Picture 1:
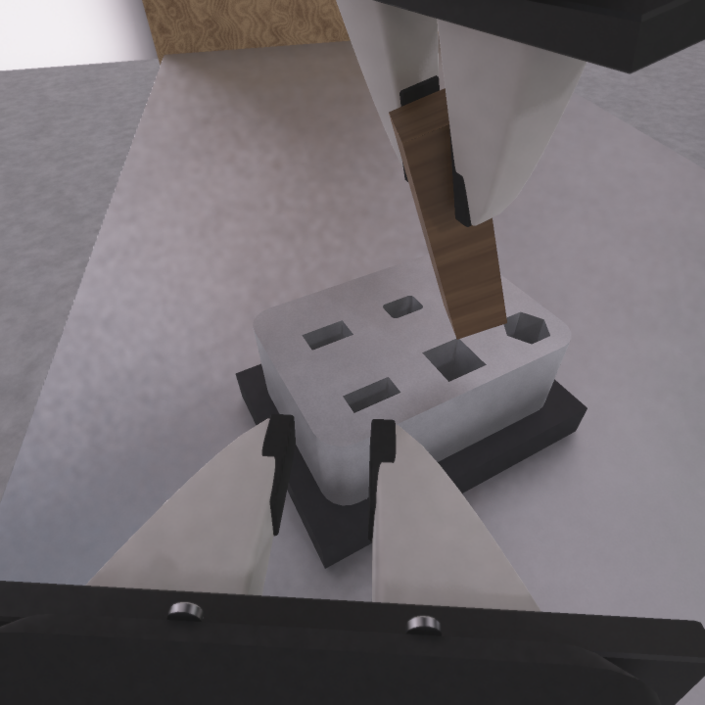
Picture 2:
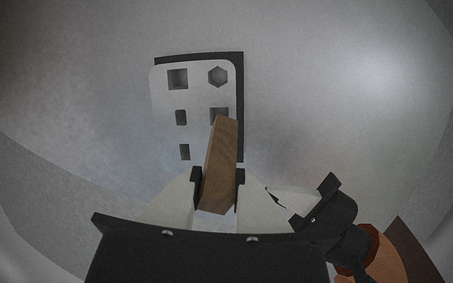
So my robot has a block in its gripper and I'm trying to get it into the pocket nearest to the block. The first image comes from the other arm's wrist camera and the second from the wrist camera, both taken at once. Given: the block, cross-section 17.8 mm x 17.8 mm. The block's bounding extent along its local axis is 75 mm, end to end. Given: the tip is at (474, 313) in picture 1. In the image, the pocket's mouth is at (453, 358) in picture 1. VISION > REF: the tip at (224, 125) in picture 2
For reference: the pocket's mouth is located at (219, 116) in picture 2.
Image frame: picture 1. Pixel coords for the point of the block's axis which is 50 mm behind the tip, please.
(448, 197)
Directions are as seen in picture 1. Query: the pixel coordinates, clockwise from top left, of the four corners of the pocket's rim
(422, 352), (458, 337), (486, 364), (448, 381)
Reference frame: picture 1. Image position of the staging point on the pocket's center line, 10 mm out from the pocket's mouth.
(457, 340)
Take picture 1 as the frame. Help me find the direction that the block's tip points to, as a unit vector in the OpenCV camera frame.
[0.33, 0.59, 0.74]
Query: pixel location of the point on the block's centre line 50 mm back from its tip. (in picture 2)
(218, 172)
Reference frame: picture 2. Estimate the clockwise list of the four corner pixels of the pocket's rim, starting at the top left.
(209, 107), (228, 107), (228, 125), (210, 125)
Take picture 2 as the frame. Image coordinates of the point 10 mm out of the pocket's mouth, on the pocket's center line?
(218, 119)
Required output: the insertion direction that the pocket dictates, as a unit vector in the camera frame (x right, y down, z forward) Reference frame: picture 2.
[0.02, -0.39, 0.92]
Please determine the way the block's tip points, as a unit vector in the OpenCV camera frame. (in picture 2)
[0.07, -0.67, 0.74]
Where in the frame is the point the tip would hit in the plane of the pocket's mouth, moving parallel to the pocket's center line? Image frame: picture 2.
(225, 116)
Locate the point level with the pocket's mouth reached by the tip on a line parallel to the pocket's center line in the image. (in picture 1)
(463, 367)
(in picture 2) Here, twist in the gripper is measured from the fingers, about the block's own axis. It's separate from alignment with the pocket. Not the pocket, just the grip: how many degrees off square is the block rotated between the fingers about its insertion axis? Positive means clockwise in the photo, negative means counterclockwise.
18°
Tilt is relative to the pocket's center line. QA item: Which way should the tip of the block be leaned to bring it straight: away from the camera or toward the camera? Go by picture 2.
The tip should be leaned 19° away from the camera.
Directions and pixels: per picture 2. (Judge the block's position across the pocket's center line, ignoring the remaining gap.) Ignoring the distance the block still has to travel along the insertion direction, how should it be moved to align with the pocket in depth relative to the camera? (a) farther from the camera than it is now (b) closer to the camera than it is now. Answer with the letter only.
a
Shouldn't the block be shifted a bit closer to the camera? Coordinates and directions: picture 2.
No
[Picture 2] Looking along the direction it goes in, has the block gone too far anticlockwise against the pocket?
No
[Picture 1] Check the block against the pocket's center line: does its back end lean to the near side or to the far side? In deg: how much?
Near side, 11°
